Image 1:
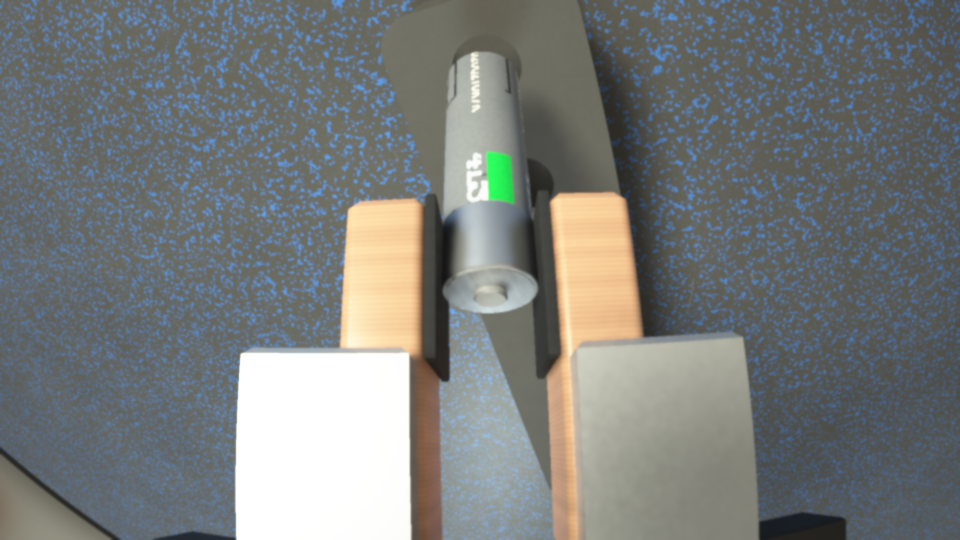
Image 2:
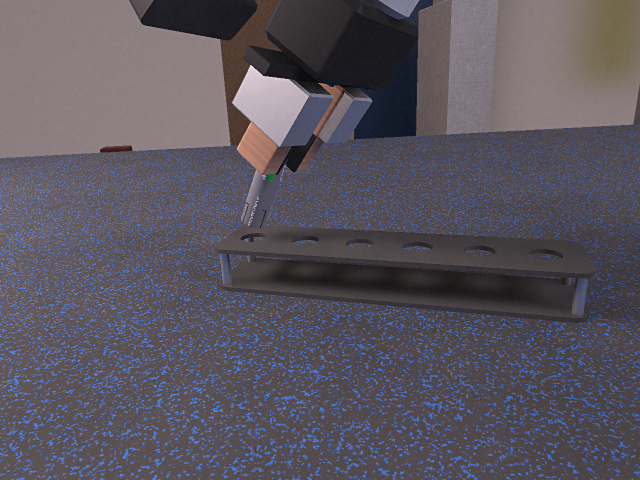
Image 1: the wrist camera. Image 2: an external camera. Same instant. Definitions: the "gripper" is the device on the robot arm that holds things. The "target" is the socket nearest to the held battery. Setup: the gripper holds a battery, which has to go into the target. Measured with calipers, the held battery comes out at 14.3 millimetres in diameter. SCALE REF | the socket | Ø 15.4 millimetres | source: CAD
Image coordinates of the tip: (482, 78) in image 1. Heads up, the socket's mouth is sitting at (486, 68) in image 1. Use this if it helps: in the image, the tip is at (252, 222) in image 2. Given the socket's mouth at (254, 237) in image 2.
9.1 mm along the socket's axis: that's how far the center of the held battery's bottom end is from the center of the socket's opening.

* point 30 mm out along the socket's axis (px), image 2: (249, 185)
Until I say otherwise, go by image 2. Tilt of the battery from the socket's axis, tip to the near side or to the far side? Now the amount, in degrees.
far side, 10°
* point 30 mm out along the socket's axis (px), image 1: (470, 111)
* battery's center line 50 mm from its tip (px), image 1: (490, 292)
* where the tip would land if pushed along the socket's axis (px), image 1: (486, 68)
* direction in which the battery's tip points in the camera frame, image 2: [-0.34, 0.85, 0.41]
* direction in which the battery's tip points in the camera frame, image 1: [-0.02, -0.85, 0.53]
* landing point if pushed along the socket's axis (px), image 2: (254, 237)
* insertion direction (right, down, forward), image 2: [0.04, 0.94, 0.33]
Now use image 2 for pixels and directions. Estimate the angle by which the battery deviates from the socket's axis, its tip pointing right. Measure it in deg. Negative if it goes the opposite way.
-21
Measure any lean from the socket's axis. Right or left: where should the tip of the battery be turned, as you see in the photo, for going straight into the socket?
right
